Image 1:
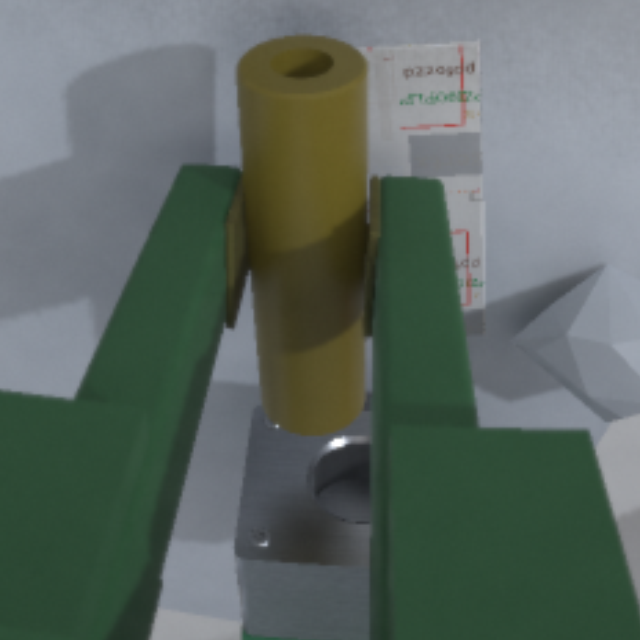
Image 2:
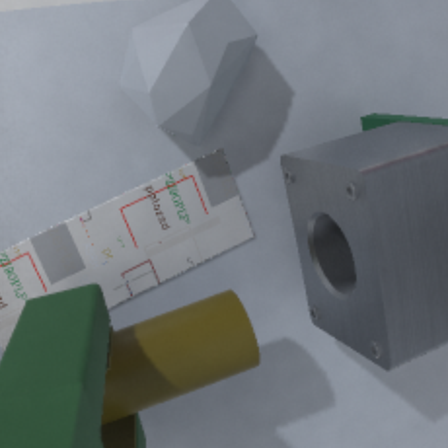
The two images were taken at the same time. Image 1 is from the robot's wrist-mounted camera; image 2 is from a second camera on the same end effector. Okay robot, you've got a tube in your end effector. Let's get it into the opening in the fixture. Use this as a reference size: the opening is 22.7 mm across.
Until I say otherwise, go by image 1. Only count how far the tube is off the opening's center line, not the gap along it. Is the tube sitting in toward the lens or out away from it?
out
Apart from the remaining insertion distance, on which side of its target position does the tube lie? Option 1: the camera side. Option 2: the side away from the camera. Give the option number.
2
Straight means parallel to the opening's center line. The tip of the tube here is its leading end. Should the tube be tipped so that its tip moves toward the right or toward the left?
Its tip should move toward the left.
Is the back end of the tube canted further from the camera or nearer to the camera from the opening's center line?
further
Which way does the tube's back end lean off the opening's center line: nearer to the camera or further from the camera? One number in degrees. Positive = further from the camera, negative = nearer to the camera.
4
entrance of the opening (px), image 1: (360, 478)
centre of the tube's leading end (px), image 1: (313, 397)
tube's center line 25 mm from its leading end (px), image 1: (309, 311)
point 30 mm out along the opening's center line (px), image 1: (367, 401)
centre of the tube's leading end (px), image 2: (243, 328)
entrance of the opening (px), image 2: (330, 256)
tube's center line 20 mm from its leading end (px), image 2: (172, 354)
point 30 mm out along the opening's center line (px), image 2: (231, 291)
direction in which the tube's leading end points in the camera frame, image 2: [0.94, -0.33, 0.10]
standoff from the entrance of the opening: 2.87 cm
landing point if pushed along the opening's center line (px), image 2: (334, 293)
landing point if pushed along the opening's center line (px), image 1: (312, 471)
